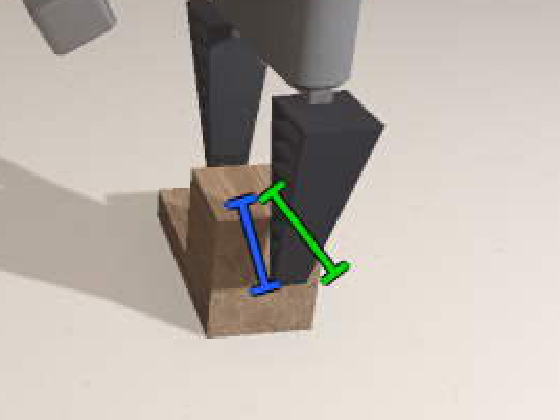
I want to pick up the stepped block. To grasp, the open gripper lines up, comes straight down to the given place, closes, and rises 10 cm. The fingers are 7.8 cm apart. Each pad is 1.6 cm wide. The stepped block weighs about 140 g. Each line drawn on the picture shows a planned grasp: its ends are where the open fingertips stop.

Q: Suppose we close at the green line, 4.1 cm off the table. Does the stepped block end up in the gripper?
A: Yes.
